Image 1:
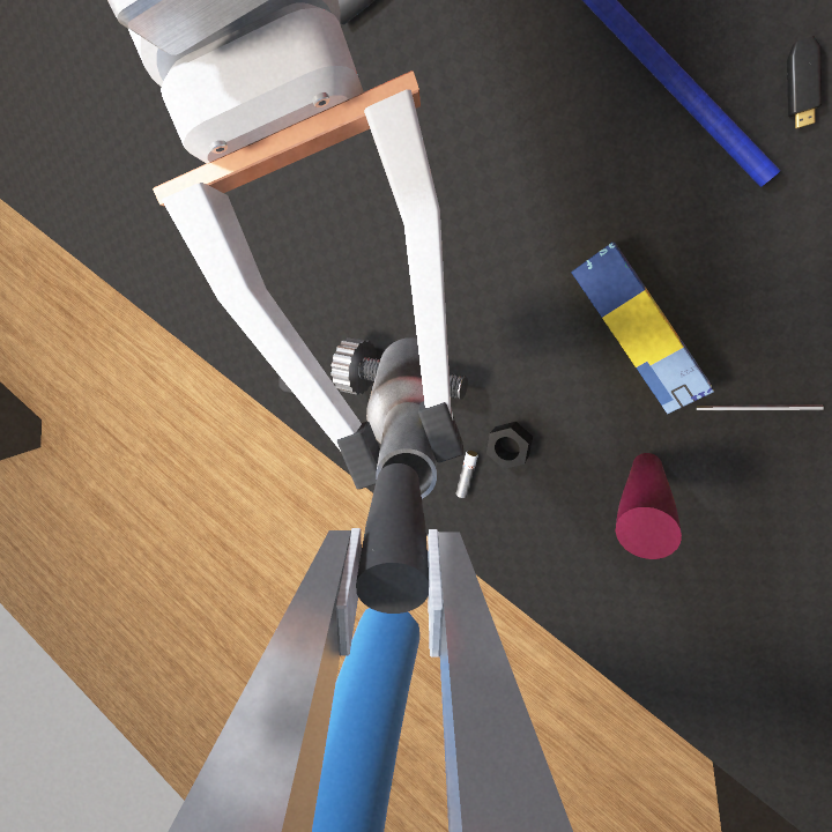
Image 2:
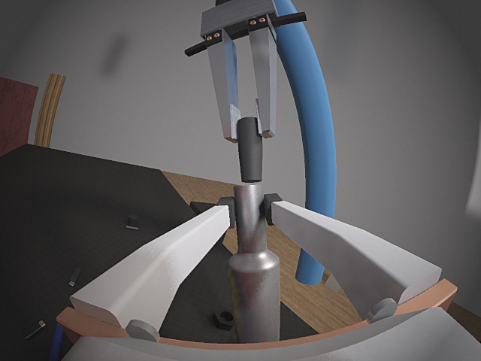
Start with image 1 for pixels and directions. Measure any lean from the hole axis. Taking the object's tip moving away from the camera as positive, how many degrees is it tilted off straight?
-8°
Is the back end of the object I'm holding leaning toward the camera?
No.
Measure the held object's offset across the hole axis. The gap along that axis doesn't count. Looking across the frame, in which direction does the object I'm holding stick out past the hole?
To the left.
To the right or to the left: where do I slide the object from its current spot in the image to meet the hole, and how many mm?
To the right, 3 mm
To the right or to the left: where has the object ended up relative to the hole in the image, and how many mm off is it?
To the left, 3 mm
